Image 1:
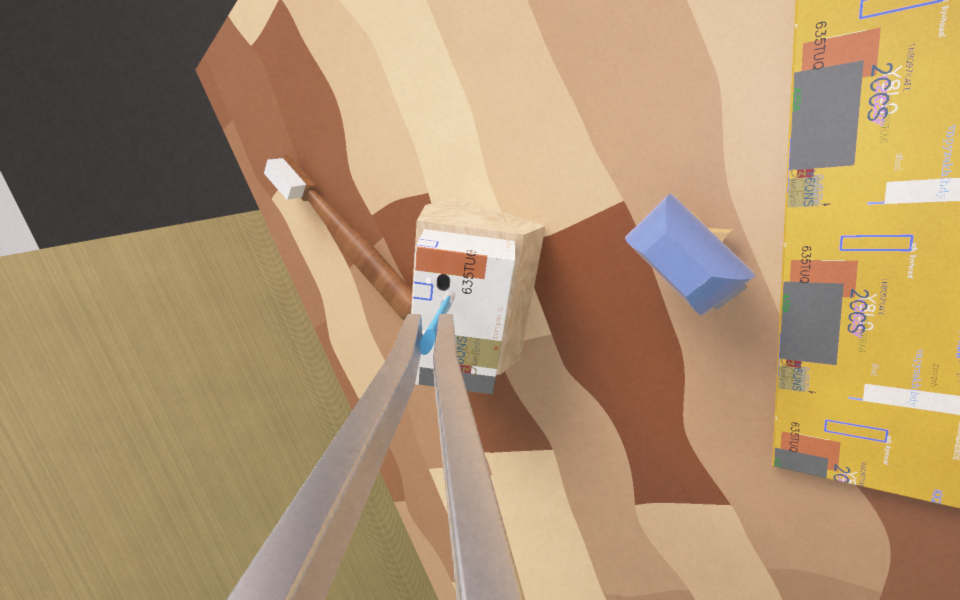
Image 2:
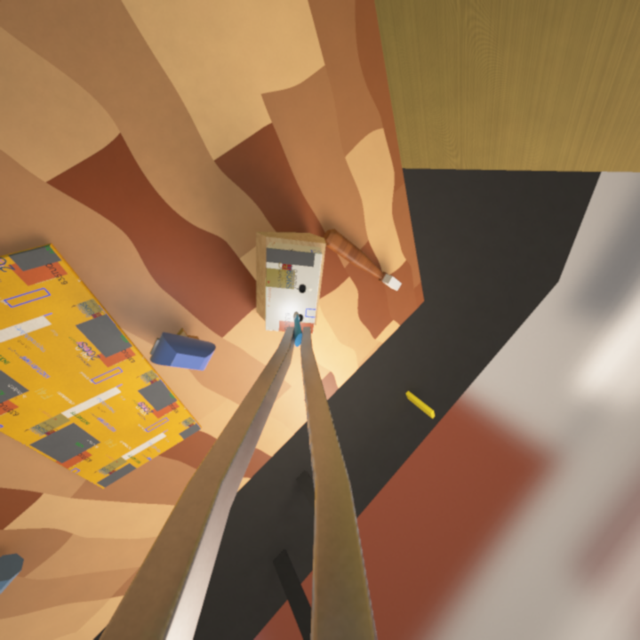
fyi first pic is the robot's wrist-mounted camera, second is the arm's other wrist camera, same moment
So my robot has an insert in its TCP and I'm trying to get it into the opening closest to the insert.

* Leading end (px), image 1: (449,296)
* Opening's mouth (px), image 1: (443,282)
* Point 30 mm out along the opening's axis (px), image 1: (431,325)
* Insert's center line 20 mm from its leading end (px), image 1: (436,323)
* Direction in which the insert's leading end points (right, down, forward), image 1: [0.15, -0.43, 0.89]
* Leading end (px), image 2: (295,314)
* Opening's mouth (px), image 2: (299,317)
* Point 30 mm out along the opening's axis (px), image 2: (298,341)
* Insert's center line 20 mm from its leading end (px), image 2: (297,329)
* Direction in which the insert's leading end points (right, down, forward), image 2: [-0.16, -0.48, 0.86]
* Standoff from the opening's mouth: 3 mm
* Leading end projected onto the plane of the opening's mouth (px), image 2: (296,312)
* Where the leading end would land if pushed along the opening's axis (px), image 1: (450,293)

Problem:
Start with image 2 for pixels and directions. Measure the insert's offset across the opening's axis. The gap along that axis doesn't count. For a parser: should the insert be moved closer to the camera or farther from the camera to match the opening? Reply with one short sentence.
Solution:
It should be moved farther from the camera.

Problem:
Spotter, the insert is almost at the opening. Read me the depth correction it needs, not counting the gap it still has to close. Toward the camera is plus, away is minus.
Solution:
-4 mm

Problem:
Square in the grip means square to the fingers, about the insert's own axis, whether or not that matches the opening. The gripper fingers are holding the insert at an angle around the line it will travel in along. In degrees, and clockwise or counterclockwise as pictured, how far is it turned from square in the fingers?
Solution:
20 degrees, clockwise

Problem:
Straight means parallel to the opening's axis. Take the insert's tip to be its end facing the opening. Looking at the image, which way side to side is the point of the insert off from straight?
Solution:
Left

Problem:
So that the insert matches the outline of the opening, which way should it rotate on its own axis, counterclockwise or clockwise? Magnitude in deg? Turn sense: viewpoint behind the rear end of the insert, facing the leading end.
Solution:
13° counterclockwise

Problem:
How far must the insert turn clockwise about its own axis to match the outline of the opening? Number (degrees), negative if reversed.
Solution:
-13
